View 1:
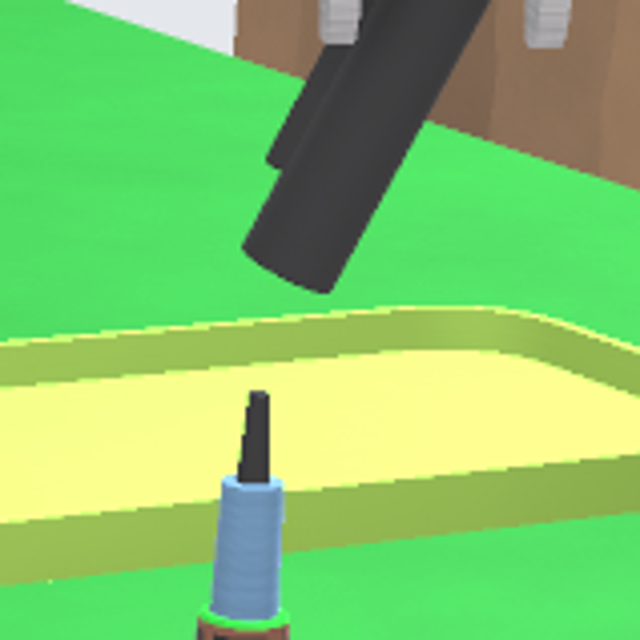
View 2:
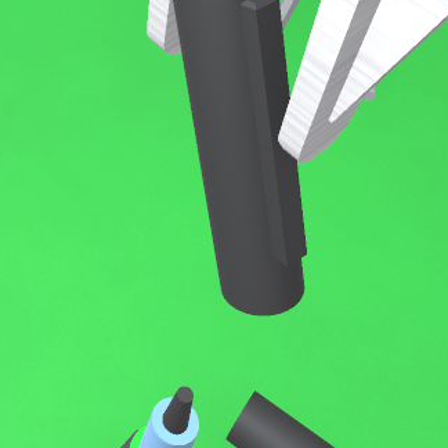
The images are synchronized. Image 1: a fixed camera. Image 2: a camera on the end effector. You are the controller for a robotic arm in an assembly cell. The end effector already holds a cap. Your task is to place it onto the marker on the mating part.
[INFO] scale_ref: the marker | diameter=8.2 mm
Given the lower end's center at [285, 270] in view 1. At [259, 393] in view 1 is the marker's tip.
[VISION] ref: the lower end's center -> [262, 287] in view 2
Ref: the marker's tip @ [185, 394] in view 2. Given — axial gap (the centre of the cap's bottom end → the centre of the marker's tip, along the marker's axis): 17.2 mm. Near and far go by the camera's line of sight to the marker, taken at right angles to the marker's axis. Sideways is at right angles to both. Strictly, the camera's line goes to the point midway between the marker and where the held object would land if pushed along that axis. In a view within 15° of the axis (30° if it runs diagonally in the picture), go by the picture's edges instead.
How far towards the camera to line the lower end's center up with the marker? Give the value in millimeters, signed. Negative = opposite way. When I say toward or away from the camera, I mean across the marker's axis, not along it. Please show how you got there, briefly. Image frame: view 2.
View 2: lower end at [262, 287], marker at [185, 394]
View 1: lower end at [285, 270], marker at [259, 393]
Let g be the gap along the axis, d the offset away from view 2's camera, and s the offset to the right in view 2
s ≈ 4.2 mm
In view 2 it looks 17.6 mm out along the axis: 0.4 g + 0.91 d - 0.03 s = 17.6
In view 1 it looks 13.8 mm out along the axis: 0.97 g - 0.21 d - 0.11 s = 13.8
Solving: g = 17.3 mm, d = 11.9 mm
So: 11.9

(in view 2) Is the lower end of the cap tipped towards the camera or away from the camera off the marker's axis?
Towards

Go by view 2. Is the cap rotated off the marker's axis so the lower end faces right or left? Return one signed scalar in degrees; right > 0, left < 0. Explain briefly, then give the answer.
Lower end at [262, 287]
30 mm back along its center line: [237, 108]
If it were straight, that would be at [316, 163]
The difference has a component of 95.6 px left
At about 8.71 px/mm, that's 95.6 / 8.71 = 11.0 mm
Its tail end leans asin(11.0 / 30) = 22° that way, so its lower end points right
So: 22
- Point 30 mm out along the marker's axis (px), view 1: [276, 136]
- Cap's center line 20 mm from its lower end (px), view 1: [372, 110]
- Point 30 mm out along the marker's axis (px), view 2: [220, 299]
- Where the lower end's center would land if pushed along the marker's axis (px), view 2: [238, 340]
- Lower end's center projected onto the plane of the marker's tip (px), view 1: [274, 419]

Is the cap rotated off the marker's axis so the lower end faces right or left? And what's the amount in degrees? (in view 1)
24° left
